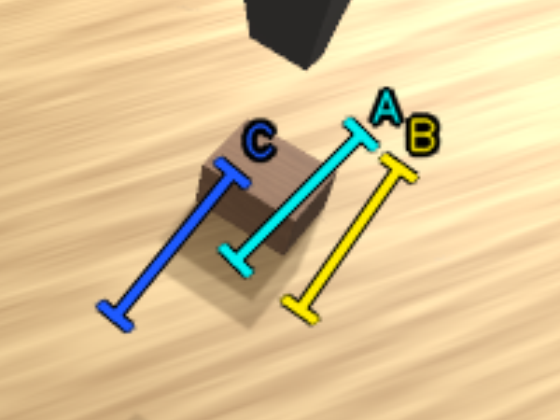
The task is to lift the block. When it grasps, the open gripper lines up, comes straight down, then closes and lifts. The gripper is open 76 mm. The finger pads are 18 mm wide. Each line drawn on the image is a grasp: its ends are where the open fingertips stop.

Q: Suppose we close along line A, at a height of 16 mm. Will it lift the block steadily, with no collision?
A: Yes
